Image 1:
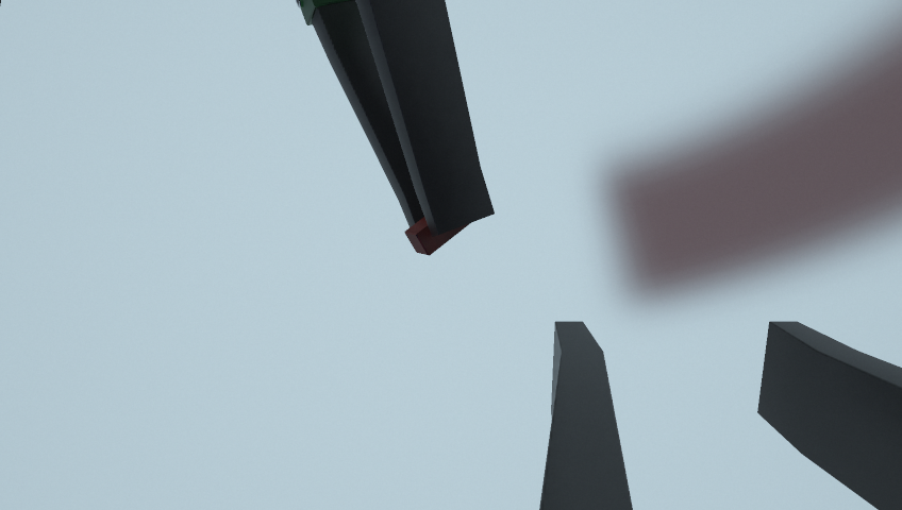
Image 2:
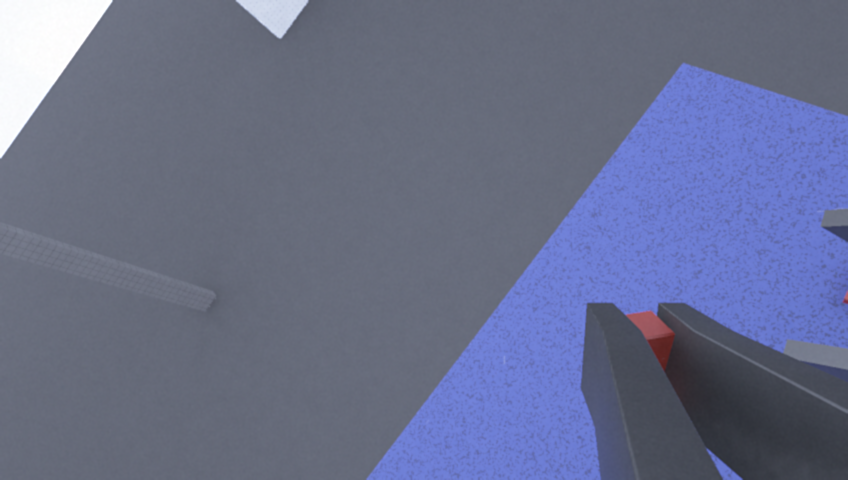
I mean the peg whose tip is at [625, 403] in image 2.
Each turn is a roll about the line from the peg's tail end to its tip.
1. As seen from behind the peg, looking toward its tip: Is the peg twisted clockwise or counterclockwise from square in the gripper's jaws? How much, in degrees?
counterclockwise, 14 degrees

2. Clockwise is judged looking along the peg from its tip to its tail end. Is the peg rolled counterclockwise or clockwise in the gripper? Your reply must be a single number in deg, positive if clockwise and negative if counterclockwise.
14

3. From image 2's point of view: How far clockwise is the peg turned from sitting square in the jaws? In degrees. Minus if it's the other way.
-14
